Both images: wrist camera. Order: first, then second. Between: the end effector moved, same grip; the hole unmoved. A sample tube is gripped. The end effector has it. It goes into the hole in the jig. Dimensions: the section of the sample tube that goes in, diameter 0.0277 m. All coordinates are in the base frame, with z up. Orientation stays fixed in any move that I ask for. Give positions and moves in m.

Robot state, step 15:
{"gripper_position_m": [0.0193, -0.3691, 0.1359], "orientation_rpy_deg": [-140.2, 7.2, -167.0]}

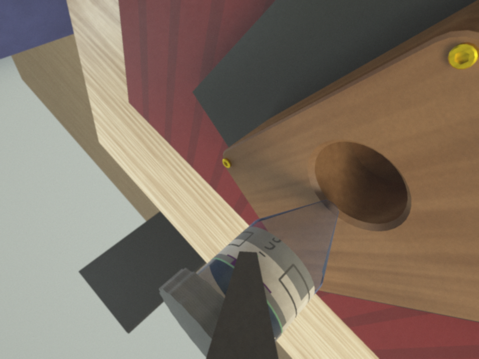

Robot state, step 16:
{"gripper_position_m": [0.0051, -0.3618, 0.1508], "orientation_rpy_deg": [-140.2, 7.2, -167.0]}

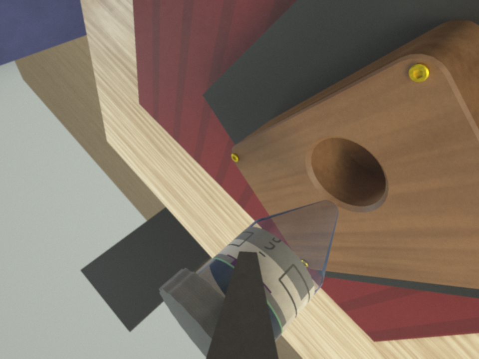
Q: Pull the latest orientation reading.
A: [-140.2, 7.2, -167.0]
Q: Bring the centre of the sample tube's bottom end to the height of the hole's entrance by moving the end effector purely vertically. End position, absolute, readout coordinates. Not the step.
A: [0.0051, -0.3618, 0.1342]
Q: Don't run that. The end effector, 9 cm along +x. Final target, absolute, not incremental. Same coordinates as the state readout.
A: [0.0951, -0.3618, 0.1508]
